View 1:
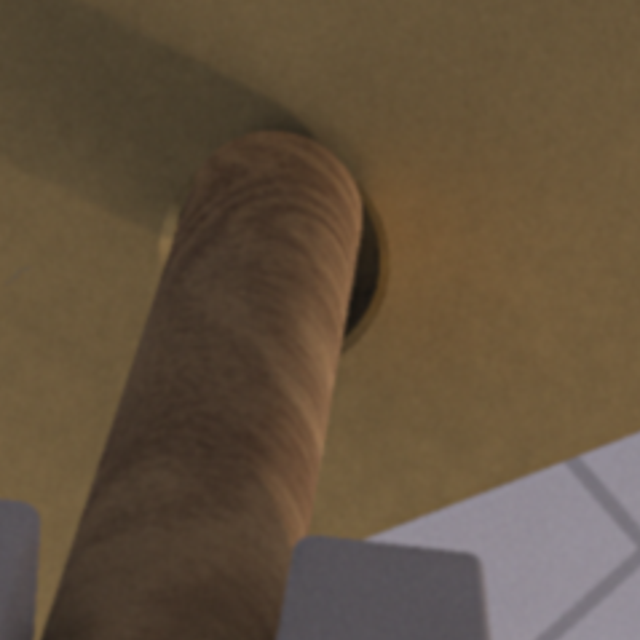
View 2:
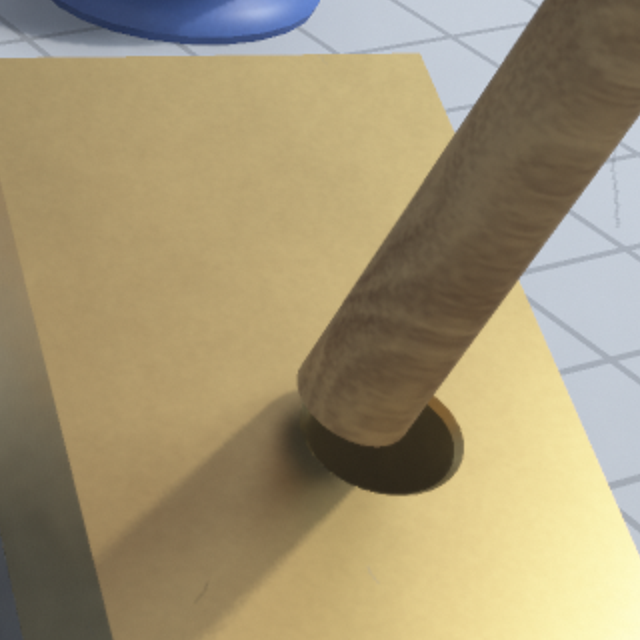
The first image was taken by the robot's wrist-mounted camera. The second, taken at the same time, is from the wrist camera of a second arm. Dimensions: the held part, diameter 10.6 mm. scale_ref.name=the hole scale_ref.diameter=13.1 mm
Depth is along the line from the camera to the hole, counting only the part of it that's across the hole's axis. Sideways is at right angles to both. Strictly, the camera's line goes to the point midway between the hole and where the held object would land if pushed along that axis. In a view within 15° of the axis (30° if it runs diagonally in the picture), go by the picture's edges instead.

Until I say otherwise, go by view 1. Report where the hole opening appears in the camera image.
(274, 260)

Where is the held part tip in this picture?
(274, 213)

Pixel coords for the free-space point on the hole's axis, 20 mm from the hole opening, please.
(212, 318)

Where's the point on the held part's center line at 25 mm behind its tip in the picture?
(232, 381)

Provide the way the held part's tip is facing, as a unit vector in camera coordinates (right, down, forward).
[0.00, -0.42, 0.91]

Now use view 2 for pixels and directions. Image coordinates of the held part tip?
(353, 399)

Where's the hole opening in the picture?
(381, 432)

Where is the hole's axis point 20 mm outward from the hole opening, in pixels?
(446, 264)

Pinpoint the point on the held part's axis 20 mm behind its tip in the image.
(469, 233)

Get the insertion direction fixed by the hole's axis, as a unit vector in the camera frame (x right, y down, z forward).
[-0.10, 0.63, 0.77]

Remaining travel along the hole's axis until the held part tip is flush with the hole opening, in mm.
2.5 mm

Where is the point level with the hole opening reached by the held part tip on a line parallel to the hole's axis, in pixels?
(346, 418)

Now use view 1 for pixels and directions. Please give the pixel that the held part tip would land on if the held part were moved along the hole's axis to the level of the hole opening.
(281, 208)

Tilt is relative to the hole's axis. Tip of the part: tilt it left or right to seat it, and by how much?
Right by 4.1°

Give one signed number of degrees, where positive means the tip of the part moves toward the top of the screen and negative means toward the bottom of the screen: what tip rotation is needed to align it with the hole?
-12.4

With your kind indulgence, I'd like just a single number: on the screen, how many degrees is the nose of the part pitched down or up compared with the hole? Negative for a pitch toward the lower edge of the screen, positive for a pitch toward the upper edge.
+12.4°

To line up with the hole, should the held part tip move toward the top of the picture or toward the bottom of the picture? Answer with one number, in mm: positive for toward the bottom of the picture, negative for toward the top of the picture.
3.2

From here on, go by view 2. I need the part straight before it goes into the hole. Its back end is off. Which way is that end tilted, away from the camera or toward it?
Away from the camera.
